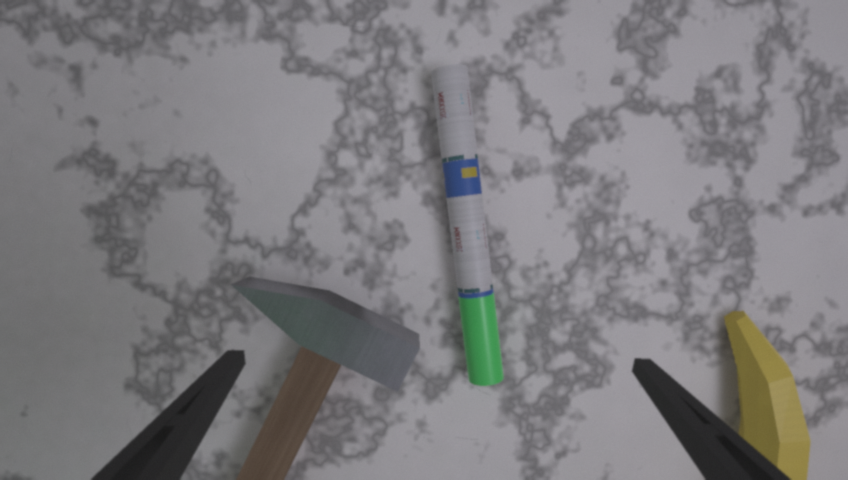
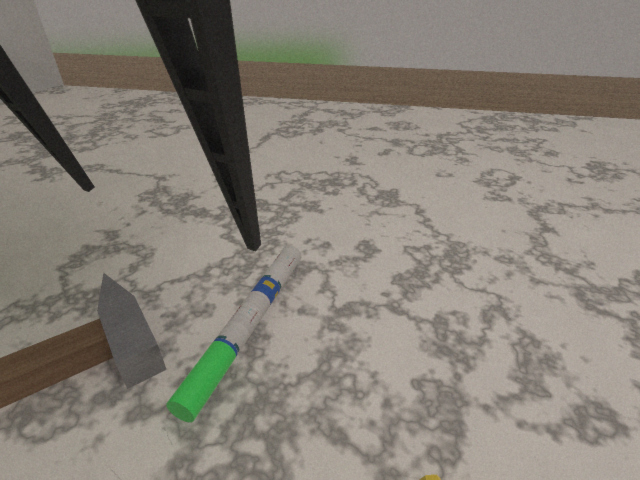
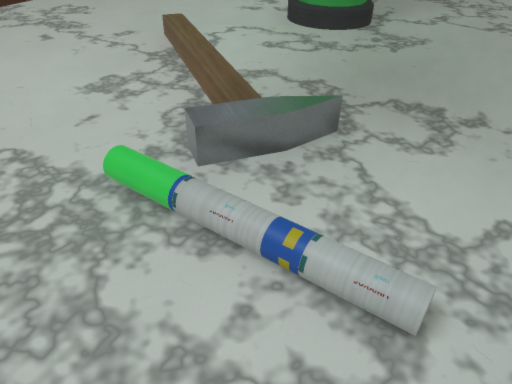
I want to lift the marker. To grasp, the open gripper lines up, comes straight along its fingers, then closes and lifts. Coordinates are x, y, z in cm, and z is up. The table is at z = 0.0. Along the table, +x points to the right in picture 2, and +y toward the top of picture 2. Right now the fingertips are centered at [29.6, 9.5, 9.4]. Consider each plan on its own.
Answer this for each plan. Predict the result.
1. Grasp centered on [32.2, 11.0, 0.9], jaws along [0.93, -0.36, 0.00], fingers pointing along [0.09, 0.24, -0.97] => It's held firmly, and lifts cleanly.
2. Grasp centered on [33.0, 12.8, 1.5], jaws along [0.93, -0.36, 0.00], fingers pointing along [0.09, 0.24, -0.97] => It slips out of the fingers as they lift.
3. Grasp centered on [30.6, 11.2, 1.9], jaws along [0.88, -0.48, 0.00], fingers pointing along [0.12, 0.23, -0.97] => The fingers miss it, and close on air.
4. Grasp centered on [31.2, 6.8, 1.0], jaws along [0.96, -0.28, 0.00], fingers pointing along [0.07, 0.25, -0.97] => A finger hits the hammer on the way in.
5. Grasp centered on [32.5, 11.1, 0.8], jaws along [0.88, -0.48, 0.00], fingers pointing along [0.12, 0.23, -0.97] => It's held firmly, and lifts cleanly.
